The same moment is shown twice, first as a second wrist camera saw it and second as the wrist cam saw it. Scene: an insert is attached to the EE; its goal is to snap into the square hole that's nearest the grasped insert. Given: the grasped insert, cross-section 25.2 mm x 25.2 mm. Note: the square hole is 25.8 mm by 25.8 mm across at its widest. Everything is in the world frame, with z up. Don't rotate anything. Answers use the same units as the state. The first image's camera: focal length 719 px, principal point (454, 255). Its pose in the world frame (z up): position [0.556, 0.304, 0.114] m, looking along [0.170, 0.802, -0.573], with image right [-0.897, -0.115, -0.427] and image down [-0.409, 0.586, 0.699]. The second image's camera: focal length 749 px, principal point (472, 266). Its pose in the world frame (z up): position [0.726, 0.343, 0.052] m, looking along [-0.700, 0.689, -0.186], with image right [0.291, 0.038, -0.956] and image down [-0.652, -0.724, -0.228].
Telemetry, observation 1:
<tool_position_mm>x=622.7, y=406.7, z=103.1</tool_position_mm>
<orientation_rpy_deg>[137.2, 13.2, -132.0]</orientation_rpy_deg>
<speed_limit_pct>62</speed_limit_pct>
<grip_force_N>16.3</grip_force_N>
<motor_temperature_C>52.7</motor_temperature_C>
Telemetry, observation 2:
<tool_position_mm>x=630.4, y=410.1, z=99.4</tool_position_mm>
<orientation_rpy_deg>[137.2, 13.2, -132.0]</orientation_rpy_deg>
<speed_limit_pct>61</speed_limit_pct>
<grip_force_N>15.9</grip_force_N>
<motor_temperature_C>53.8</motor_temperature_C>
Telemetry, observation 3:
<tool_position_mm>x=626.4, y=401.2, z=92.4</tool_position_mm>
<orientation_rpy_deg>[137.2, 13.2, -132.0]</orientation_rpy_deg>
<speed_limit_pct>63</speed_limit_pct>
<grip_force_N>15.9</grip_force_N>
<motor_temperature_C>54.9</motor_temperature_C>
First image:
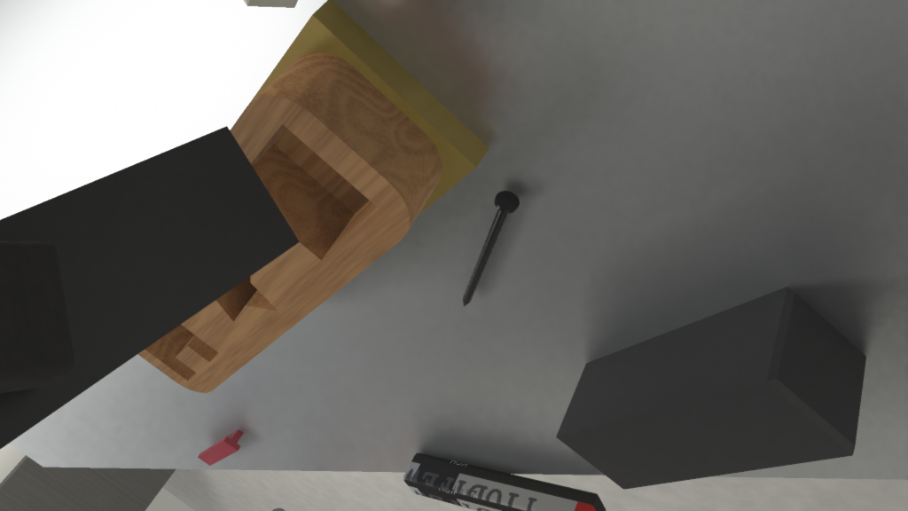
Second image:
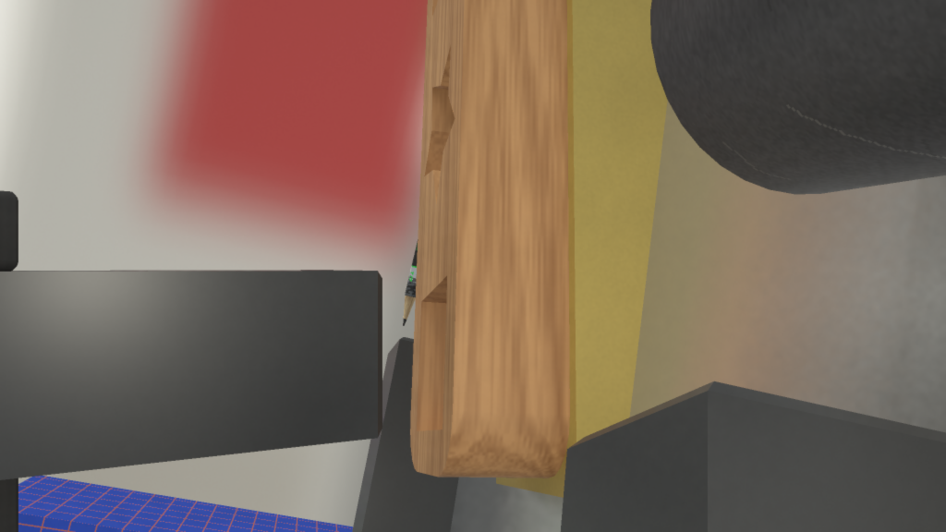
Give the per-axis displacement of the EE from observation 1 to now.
x=3.7, y=-5.5, z=-10.7

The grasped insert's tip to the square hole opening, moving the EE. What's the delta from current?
x=-8.0, y=6.6, z=-14.1
